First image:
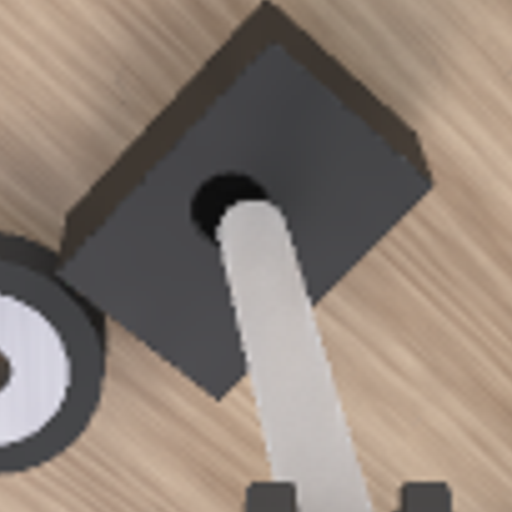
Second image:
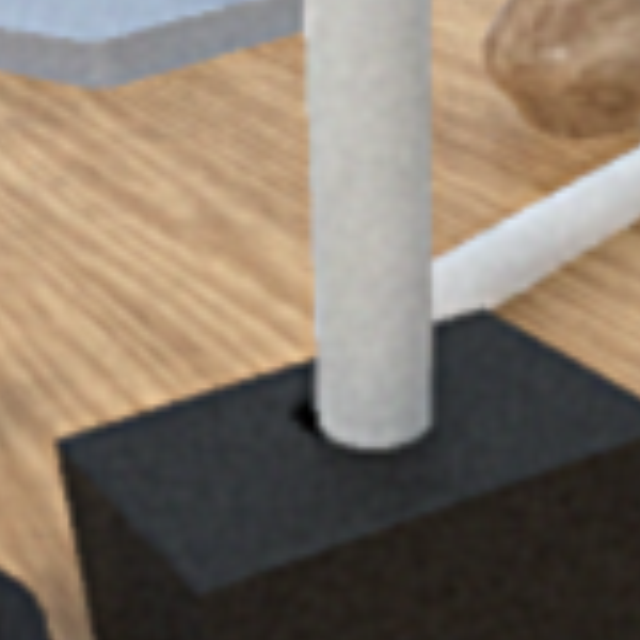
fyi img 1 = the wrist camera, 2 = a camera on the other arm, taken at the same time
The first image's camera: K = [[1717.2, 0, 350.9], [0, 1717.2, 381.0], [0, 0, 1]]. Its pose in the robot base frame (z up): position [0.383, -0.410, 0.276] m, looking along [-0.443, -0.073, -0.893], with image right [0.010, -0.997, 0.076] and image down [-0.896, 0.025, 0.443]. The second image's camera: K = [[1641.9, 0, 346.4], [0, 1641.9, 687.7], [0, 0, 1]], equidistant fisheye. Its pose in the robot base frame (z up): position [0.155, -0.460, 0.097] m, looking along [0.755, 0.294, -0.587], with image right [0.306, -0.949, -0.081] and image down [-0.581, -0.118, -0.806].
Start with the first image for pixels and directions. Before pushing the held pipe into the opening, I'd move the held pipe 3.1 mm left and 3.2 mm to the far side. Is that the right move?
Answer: No. That move goes the wrong way. Tilt the held pipe's back end 5° left and 5° to the near side, pivoting on its tip. Move the held pipe 3.1 mm left and 3.2 mm to the near side. Then slide it straight in.
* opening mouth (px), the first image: (231, 211)
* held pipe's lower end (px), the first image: (252, 231)
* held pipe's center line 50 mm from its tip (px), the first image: (297, 400)
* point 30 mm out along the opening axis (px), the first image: (234, 287)
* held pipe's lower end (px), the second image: (374, 416)
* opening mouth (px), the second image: (353, 407)
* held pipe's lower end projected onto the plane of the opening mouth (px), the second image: (375, 424)
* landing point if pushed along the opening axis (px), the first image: (252, 229)
